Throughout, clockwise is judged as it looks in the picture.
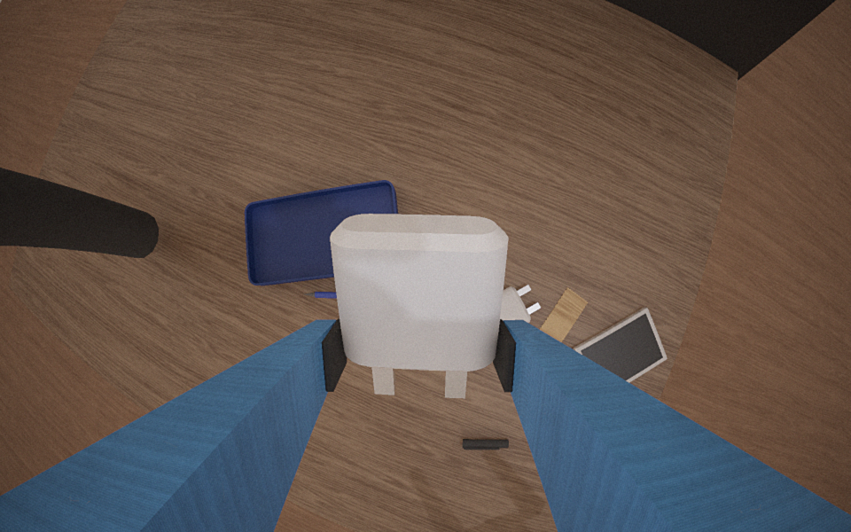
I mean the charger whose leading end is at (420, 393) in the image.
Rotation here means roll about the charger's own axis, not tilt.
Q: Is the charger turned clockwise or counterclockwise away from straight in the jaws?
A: clockwise
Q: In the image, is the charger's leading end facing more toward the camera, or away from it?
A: away
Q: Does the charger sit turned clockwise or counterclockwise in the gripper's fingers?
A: clockwise
